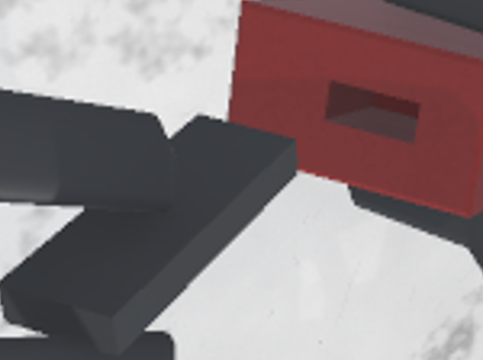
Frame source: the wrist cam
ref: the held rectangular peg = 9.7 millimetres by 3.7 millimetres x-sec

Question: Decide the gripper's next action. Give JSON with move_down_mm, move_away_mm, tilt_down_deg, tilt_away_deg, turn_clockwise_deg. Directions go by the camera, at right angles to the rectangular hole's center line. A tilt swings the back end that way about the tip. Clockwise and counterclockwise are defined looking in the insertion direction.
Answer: {"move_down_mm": 0.4, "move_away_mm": -2.5, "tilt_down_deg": -18, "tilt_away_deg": -10, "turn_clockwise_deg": 1}
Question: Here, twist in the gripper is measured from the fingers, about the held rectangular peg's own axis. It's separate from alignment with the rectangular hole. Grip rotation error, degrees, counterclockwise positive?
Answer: -17.2°
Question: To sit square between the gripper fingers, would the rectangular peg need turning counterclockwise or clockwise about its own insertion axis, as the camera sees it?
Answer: Counterclockwise
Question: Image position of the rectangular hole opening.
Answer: (371, 112)
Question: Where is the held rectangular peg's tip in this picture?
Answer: (248, 143)
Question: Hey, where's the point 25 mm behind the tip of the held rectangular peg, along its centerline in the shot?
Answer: (79, 300)
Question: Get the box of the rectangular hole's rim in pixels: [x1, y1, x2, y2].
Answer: [323, 80, 420, 144]
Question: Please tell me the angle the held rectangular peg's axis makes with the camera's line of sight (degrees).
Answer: 43.5°
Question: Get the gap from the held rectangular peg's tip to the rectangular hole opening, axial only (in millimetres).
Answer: 21.7 mm
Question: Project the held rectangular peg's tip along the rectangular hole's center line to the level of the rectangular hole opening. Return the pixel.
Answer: (350, 114)
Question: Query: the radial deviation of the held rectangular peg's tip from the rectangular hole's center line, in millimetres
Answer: 2.5 mm
